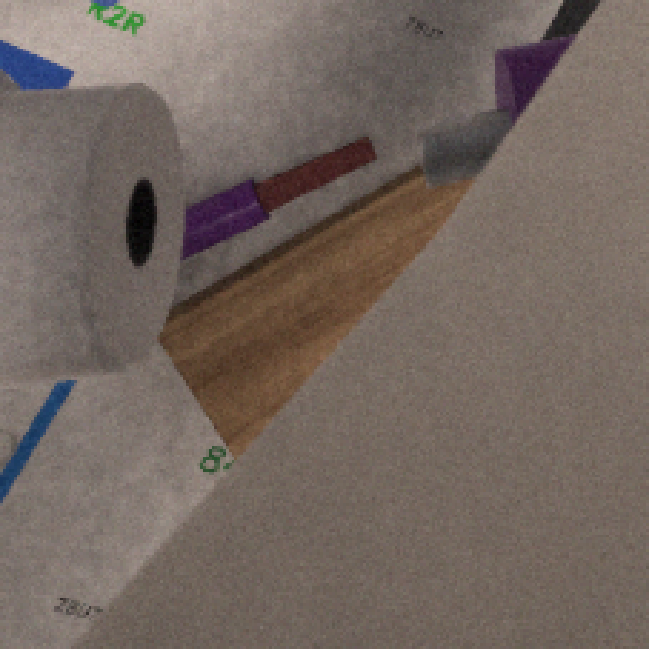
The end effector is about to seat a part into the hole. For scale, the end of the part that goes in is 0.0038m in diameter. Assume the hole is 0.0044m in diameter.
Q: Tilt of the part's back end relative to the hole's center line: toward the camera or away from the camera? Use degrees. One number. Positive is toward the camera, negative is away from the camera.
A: -10
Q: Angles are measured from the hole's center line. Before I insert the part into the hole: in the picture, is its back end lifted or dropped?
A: Lifted
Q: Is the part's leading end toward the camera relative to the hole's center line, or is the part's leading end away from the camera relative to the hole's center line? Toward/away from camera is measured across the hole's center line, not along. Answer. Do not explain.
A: away
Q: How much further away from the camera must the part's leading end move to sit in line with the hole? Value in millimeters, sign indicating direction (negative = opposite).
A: -2
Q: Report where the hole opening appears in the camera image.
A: [141, 222]
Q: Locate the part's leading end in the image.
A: [422, 156]
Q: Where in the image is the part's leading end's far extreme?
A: [421, 157]
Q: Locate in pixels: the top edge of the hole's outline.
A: [143, 182]
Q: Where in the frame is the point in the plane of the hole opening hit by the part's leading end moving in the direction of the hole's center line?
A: [157, 181]
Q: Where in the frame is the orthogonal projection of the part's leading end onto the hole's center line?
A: [417, 195]
